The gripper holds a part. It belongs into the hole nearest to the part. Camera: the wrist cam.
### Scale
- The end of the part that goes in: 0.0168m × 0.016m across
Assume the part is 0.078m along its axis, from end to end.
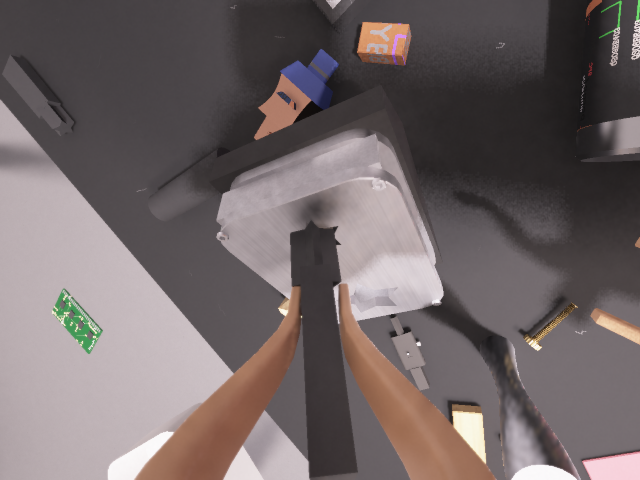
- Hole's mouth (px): (318, 237)
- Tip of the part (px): (312, 235)
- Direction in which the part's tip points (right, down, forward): [-0.09, -0.76, 0.64]
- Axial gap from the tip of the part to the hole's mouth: 0.0032 m
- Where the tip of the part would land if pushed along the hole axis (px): (312, 228)
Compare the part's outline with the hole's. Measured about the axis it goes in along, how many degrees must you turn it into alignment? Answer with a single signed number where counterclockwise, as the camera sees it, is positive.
+25 degrees
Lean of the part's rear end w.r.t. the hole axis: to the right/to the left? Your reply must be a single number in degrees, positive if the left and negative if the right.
-5
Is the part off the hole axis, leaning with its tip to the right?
No
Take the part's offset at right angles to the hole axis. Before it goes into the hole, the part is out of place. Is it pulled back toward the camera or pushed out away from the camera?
Pulled back
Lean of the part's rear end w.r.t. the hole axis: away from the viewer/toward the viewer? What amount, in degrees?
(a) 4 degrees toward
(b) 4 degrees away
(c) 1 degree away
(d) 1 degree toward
a
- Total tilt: 6 degrees
